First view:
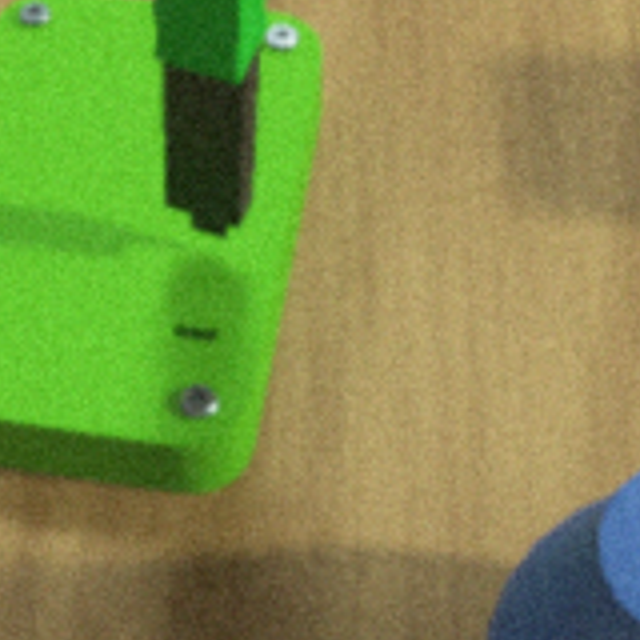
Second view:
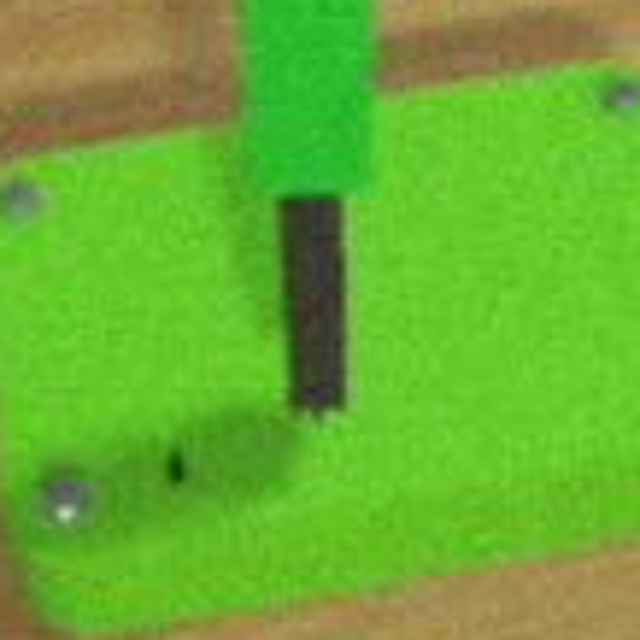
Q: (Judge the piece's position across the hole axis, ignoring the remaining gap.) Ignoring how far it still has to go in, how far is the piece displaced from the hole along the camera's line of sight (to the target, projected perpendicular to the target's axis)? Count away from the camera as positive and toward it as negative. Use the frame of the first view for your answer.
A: +12 mm
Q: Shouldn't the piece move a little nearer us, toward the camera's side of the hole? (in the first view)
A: Yes
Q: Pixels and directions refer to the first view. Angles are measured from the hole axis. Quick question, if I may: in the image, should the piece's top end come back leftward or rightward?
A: It should come back 4° leftward.
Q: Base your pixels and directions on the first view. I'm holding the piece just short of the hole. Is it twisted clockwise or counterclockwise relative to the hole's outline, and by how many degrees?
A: Clockwise, 10 degrees.
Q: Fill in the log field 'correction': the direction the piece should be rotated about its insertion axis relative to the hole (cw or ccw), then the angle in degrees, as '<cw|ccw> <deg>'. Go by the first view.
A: ccw 10
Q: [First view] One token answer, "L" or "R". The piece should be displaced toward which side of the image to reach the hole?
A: L
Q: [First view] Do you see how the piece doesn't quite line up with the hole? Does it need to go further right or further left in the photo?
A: It needs to go further left.
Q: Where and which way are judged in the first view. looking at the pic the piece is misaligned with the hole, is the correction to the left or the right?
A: to the left
